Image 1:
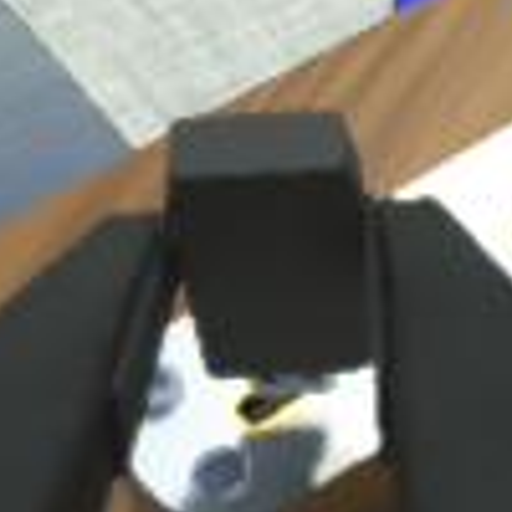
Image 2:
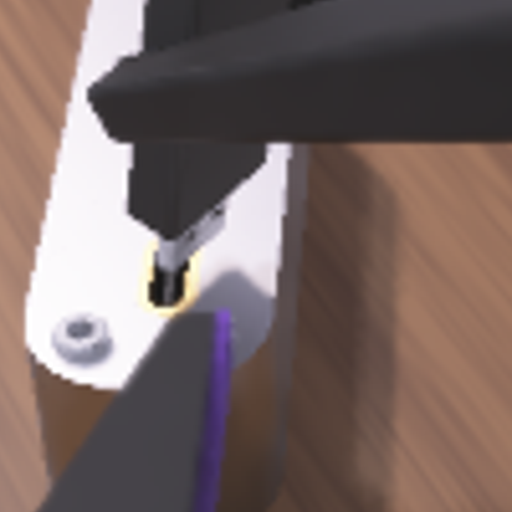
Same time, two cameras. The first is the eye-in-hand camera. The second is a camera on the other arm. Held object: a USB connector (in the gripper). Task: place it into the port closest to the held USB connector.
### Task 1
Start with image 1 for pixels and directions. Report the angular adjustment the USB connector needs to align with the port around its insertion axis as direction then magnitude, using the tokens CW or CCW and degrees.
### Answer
CCW 34
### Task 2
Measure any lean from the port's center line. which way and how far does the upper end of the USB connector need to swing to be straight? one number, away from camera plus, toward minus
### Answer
+11°
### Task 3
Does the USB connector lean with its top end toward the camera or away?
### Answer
toward
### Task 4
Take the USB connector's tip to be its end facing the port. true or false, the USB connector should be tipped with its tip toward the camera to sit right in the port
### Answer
true
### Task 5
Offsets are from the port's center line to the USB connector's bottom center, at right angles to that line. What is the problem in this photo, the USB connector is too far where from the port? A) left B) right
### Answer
B
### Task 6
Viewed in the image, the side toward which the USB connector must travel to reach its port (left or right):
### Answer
Left
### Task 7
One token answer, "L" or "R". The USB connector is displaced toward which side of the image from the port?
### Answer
R
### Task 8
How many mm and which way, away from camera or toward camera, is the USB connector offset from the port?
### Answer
2 mm toward the camera.
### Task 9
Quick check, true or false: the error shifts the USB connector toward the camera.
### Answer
True
